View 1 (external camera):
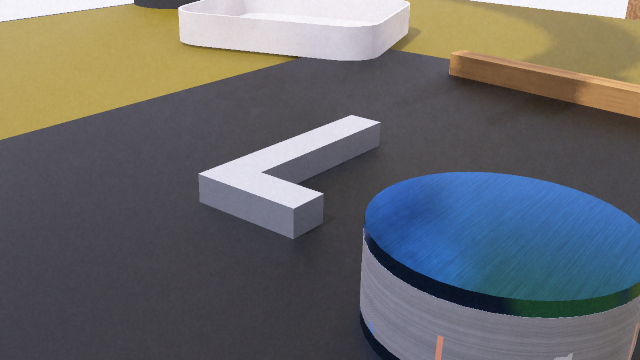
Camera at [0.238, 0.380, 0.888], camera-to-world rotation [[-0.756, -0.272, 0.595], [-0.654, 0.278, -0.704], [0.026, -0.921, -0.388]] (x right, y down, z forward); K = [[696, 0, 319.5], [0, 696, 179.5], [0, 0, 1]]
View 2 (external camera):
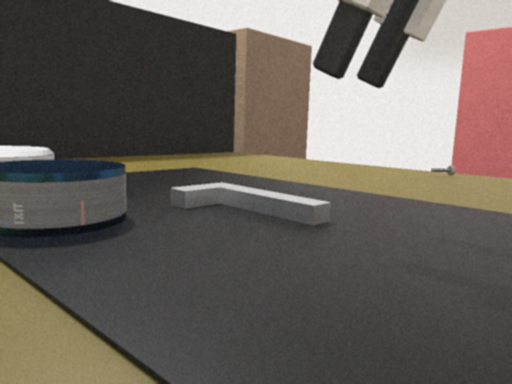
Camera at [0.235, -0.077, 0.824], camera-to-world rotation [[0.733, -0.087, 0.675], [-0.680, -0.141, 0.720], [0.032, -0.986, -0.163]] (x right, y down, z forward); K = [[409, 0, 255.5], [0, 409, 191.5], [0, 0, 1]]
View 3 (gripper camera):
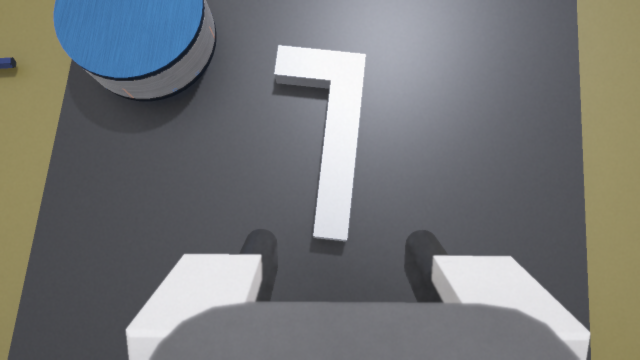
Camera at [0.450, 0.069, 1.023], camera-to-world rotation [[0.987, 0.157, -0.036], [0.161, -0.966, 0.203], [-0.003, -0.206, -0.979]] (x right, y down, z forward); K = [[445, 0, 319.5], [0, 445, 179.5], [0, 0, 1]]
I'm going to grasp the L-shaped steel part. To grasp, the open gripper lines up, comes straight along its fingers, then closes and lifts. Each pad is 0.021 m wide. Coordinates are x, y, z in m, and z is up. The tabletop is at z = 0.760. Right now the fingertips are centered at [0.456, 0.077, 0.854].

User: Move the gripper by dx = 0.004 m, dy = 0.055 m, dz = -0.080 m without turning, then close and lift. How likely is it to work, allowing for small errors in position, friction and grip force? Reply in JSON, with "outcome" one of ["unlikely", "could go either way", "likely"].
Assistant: {"outcome": "could go either way"}

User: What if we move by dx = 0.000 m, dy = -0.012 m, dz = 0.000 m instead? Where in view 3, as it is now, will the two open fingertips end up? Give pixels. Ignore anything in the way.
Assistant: [272, 284] and [399, 285]

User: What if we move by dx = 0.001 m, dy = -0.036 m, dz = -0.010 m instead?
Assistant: [266, 349] and [390, 350]

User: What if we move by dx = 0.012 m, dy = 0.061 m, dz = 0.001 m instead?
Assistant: [335, 106] and [453, 107]

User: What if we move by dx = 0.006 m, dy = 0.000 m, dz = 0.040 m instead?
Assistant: [285, 250] and [450, 251]

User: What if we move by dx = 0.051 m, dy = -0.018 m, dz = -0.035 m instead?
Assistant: [393, 317] and [500, 317]

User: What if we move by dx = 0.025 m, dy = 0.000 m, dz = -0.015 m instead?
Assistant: [343, 265] and [459, 265]

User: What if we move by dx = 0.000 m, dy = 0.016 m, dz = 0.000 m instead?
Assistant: [285, 210] and [409, 211]
